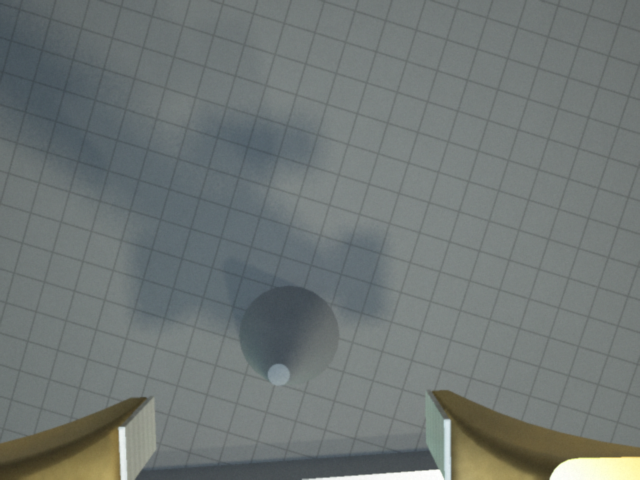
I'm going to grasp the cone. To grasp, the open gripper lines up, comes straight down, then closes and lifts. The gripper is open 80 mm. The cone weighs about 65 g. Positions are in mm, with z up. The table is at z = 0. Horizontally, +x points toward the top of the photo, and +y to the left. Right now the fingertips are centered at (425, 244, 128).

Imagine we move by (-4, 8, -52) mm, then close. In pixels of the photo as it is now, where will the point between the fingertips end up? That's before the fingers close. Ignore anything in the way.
(279, 371)

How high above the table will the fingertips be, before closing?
75 mm

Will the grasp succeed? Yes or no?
No

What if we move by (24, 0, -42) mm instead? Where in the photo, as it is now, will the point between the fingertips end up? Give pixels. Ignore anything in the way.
(297, 309)

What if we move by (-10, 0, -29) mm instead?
(295, 411)

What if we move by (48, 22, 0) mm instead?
(216, 257)

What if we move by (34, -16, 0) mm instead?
(343, 306)
